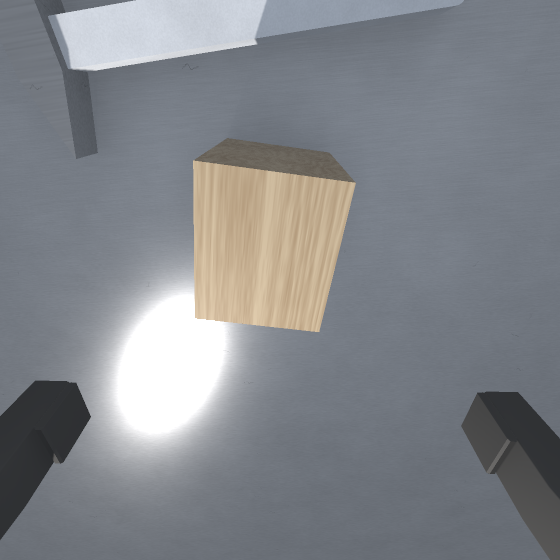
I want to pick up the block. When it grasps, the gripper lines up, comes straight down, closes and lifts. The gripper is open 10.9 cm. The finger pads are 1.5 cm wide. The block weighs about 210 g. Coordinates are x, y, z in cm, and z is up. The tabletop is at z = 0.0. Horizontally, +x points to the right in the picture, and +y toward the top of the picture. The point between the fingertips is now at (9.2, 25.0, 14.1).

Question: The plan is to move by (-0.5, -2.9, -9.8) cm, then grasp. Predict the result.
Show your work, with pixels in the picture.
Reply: Open fingertips: (181, 296) and (361, 300)
Their height above the table: 4.3 cm
Way in: clear.
The fingers overlap it by 3.7 cm from their tips.
They only catch its edge, so the first finger pushes it aside.
Answer: A finger catches its edge, and pushes it aside.
